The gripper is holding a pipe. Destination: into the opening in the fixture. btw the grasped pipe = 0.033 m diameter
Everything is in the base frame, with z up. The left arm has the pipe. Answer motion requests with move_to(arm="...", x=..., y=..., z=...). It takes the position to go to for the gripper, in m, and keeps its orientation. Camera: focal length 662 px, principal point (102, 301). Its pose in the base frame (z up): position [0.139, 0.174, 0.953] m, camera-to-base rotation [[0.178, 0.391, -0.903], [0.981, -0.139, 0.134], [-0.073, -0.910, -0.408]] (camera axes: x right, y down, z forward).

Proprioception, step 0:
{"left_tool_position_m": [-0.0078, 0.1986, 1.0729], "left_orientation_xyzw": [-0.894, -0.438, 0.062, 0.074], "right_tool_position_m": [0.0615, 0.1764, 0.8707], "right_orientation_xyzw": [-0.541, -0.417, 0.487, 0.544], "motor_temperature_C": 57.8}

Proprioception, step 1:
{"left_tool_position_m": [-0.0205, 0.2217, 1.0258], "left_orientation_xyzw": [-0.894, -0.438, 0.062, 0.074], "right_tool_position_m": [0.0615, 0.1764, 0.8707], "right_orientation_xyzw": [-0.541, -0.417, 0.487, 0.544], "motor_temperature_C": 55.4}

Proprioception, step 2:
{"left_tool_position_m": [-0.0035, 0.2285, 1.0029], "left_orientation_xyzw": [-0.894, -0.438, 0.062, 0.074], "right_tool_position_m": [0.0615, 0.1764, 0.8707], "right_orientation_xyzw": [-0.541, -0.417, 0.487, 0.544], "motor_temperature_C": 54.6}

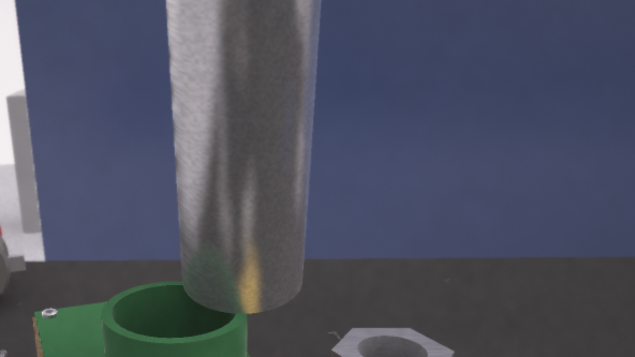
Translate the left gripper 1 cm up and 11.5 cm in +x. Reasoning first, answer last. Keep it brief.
Now at [-0.0035, 0.2285, 1.0029]
Move by [0.1150, 0.0000, 0.0100]
x: -0.0035 + 0.1150 = 0.1115
y: 0.2285 + 0.0000 = 0.2285
z: 1.0029 + 0.0100 = 1.0129
So: move_to(arm="left", x=0.1115, y=0.2285, z=1.0129)

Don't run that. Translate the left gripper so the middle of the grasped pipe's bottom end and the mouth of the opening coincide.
move_to(arm="left", x=0.0028, y=0.2069, z=0.9996)
